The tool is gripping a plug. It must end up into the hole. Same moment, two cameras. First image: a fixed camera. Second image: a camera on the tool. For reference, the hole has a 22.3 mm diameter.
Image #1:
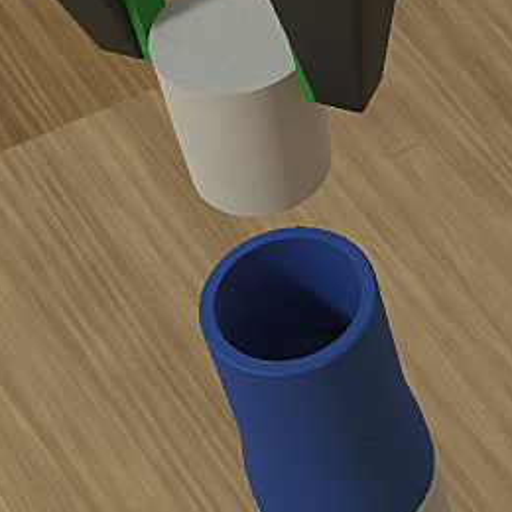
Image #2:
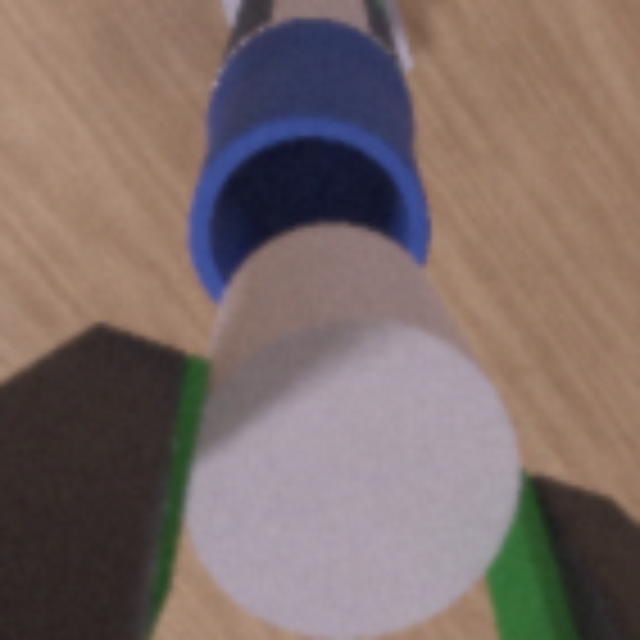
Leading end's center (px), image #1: (261, 162)
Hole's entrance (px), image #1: (287, 298)
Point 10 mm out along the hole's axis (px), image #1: (274, 258)
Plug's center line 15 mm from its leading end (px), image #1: (245, 88)
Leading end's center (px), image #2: (329, 334)
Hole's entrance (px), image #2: (309, 233)
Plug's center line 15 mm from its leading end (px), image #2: (341, 411)
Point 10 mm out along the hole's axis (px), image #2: (309, 268)
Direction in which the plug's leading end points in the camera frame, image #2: [-0.09, -0.13, 0.99]
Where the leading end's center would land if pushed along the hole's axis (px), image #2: (326, 216)
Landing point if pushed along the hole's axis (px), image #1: (300, 286)
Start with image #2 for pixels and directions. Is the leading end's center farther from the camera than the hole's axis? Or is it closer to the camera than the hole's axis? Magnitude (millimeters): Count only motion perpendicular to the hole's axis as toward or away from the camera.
1.9 mm closer
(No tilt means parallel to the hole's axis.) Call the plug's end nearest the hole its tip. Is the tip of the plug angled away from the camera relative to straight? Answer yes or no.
yes
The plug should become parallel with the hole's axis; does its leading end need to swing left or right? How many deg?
3 deg right
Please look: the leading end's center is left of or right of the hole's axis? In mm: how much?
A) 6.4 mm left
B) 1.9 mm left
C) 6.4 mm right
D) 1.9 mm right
D
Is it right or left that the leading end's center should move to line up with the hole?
Left
